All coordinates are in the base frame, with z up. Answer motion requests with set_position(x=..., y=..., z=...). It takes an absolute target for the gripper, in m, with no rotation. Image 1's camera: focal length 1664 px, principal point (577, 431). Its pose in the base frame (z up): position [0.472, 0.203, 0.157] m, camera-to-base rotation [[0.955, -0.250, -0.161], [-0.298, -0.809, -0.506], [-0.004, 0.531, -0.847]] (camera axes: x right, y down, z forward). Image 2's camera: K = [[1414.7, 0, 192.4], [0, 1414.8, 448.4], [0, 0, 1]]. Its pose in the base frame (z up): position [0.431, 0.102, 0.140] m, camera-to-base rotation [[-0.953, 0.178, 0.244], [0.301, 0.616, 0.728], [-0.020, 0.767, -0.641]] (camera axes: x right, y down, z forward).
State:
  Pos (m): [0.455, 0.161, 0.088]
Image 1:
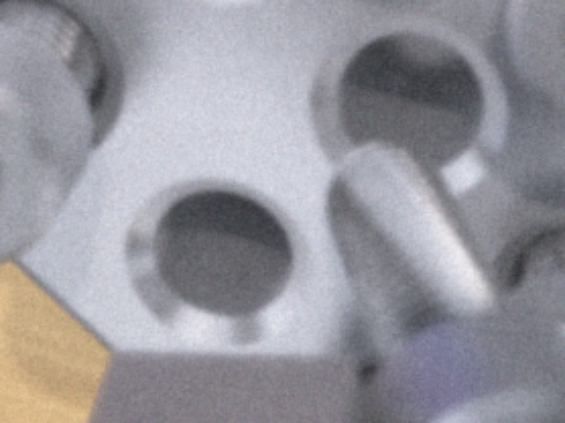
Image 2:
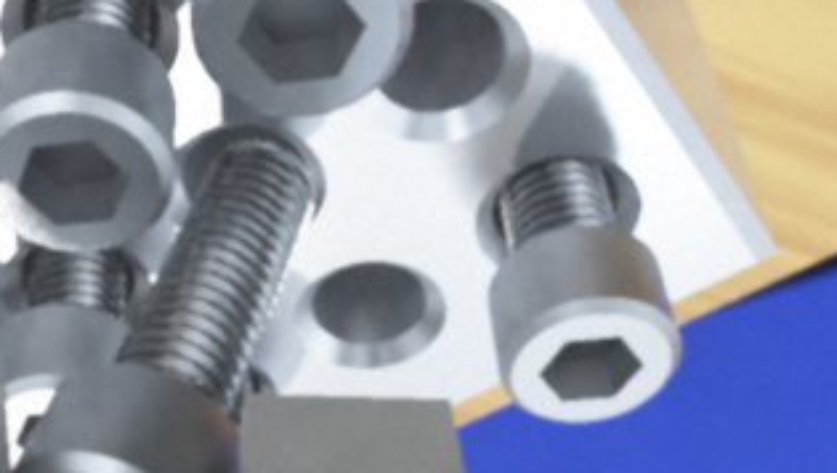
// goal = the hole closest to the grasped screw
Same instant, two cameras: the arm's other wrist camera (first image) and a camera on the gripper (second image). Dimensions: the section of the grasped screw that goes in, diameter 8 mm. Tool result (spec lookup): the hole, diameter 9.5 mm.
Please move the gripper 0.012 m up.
set_position(x=0.455, y=0.161, z=0.100)
